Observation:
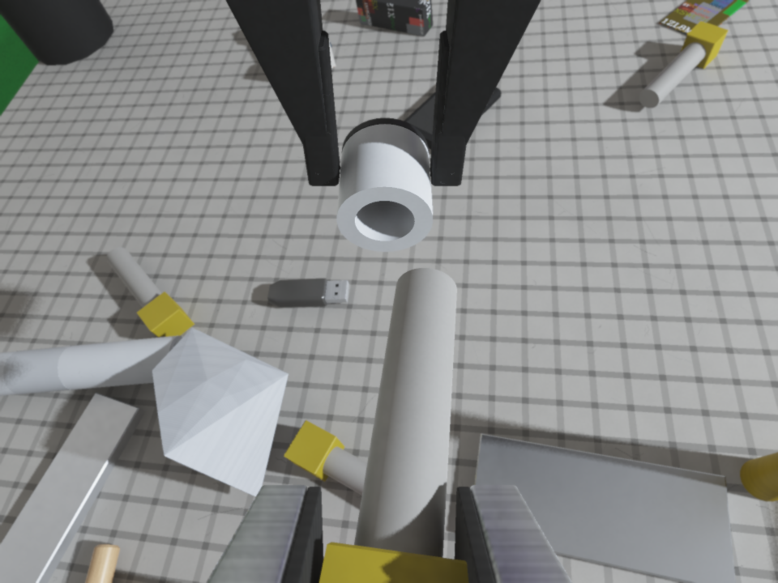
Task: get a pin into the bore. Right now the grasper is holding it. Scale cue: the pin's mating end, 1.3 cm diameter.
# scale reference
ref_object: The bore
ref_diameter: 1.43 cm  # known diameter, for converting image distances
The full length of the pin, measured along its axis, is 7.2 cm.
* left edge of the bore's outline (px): [355, 222]
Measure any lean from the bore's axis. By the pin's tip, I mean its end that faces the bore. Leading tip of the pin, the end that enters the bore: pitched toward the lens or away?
Away
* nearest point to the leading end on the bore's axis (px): [384, 295]
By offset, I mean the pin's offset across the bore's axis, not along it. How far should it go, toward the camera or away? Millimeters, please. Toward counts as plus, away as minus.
-1.8 mm
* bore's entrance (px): [384, 221]
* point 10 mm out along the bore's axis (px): [384, 254]
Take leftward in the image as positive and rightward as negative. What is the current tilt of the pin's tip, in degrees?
-7°
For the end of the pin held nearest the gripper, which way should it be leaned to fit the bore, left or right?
right
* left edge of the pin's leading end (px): [396, 287]
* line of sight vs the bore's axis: 48 deg
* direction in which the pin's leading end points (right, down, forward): [0.13, -0.73, 0.67]
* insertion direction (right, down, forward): [0.00, -0.83, 0.56]
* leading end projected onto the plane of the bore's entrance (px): [422, 215]
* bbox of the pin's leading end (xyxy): [396, 267, 456, 309]
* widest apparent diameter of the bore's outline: 60 px
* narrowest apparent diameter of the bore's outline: 40 px
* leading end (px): [426, 289]
